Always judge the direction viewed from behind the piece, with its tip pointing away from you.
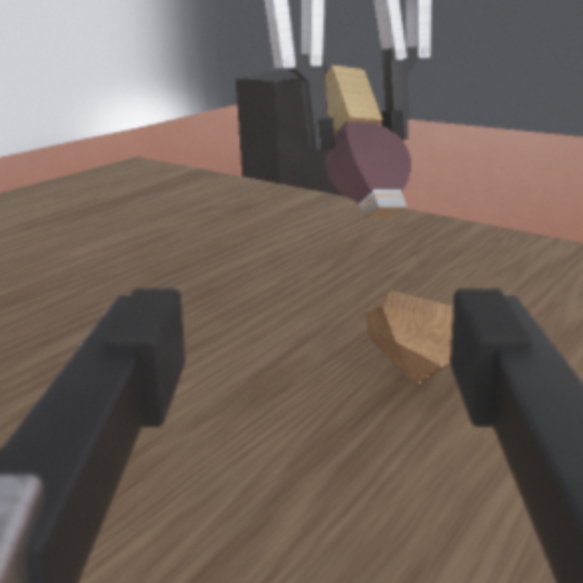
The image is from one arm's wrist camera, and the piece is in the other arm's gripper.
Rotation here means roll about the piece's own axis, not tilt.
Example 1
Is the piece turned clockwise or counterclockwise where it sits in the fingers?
Counterclockwise
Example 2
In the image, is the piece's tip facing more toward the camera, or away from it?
Toward
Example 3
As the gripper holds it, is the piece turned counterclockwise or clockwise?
Counterclockwise
